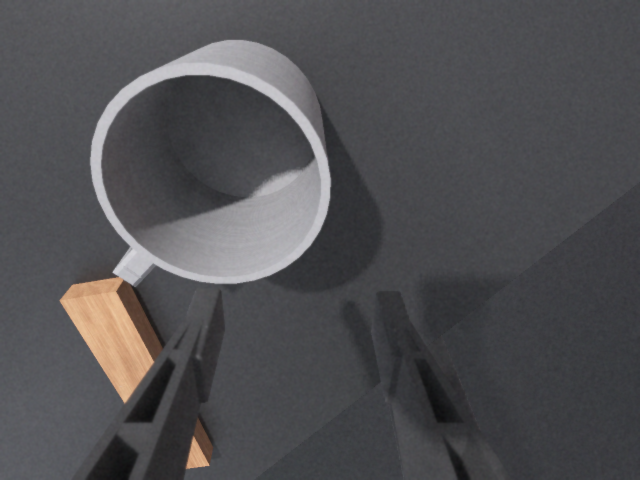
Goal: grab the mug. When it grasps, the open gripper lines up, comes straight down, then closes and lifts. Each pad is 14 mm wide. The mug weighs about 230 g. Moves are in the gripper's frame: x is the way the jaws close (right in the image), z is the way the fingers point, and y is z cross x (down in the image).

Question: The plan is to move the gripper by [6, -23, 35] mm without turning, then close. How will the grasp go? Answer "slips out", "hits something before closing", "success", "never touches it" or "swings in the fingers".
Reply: never touches it
